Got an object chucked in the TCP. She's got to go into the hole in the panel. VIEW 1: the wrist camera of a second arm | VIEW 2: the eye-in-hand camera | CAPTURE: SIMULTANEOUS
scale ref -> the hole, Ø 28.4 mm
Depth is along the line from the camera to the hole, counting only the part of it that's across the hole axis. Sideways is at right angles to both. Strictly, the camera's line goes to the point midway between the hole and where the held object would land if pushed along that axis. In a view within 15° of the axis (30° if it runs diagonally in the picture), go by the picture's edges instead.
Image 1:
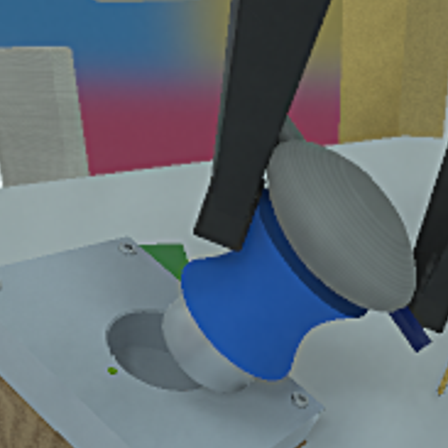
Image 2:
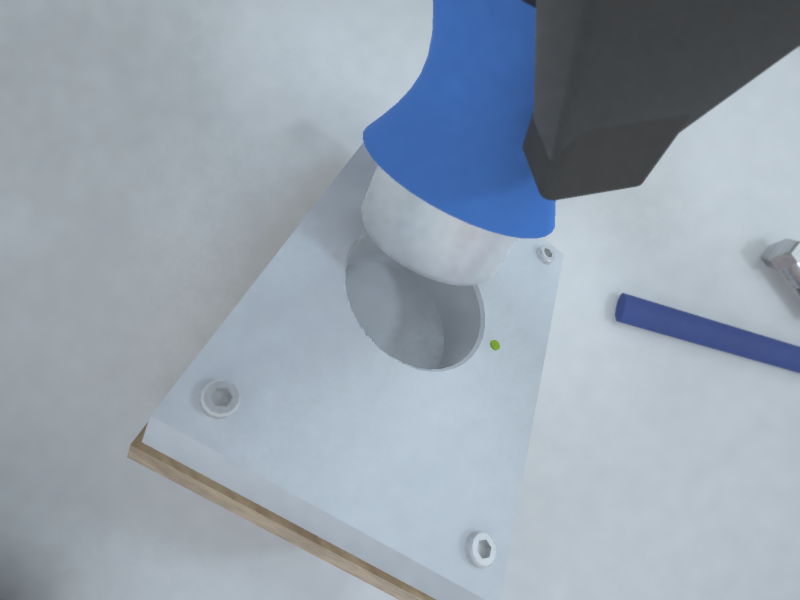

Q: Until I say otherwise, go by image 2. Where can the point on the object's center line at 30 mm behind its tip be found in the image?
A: [514, 74]
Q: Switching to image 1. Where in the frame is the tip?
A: [204, 349]
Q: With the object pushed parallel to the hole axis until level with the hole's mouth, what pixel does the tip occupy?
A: [199, 362]
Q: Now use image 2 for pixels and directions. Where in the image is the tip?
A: [429, 238]
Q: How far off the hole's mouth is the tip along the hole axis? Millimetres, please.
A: 4.7 mm
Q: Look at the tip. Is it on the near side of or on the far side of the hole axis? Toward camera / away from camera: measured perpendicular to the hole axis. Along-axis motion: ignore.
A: far side
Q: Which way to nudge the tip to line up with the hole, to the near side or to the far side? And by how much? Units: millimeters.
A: near side, 6.6 mm
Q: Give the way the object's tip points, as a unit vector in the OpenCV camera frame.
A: [-0.39, 0.73, 0.57]
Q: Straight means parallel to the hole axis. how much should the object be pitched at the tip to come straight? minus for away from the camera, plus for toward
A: -13.0°
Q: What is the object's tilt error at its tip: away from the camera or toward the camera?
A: The tip is off by 13.0° toward the camera.
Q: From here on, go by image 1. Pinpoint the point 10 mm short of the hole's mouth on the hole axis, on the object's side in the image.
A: [177, 317]
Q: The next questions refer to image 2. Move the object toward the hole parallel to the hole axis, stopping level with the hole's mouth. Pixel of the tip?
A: [416, 252]
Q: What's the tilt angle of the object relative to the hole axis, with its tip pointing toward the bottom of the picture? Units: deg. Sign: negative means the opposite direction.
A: 16.3
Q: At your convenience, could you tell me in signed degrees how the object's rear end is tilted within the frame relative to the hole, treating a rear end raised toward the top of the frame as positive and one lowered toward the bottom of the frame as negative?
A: +16.3°
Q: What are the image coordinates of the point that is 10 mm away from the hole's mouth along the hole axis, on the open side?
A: [450, 265]
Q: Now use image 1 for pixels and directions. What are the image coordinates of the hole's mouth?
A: [166, 347]
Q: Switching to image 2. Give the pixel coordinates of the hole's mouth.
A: [419, 293]
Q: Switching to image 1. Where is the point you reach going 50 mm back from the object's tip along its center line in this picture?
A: [355, 217]
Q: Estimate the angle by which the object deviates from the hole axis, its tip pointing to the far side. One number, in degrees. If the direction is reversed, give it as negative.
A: -2.6
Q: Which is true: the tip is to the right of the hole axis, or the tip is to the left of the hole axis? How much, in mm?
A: right, 8.9 mm
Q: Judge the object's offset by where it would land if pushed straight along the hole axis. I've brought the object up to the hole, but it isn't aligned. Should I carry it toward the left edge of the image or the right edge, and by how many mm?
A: The left edge, 8.9 mm
